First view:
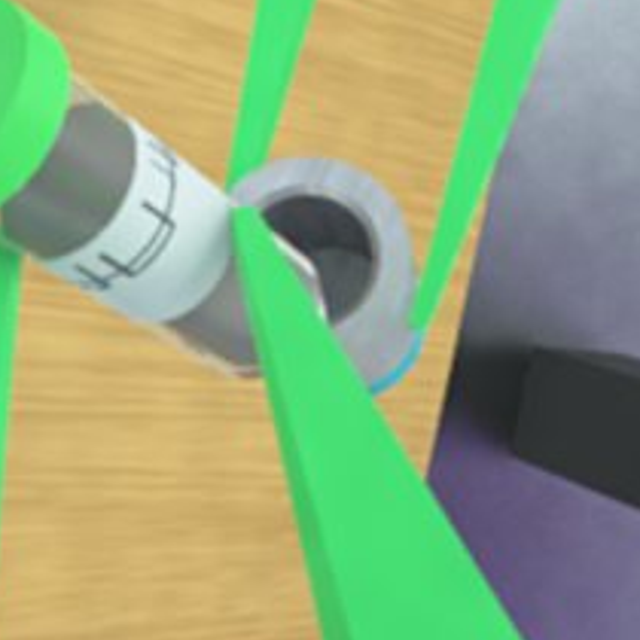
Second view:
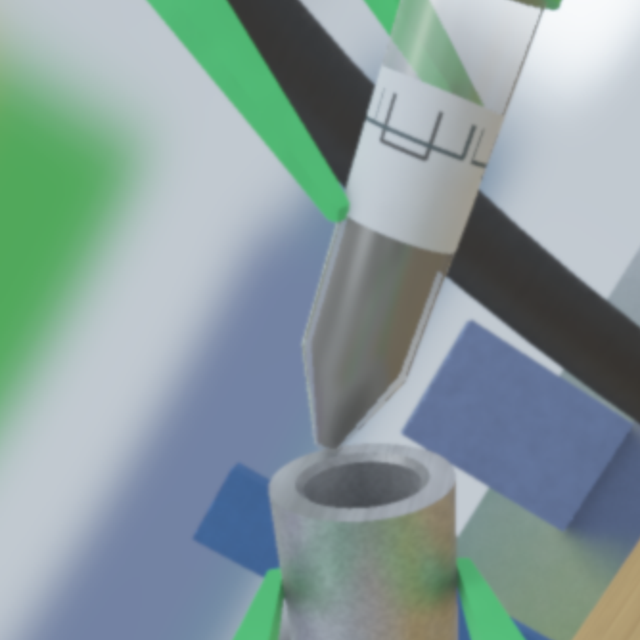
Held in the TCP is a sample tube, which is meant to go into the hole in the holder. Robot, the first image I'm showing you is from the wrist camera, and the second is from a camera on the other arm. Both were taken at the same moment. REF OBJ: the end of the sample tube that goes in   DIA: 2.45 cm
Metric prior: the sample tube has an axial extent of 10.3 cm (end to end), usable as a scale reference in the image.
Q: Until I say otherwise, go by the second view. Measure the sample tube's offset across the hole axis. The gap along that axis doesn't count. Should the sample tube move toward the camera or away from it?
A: toward
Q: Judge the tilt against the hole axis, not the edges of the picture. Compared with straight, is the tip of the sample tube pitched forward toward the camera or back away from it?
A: The tip is pitched back away from the camera.
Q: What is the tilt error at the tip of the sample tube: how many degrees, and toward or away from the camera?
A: 5° away from the camera
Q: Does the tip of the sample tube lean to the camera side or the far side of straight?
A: It leans to the far side, by 5°.
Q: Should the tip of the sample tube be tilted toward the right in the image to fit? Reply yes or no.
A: yes
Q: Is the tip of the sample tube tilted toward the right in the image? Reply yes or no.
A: no
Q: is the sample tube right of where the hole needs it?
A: no
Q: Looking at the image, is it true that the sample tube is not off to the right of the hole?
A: Yes
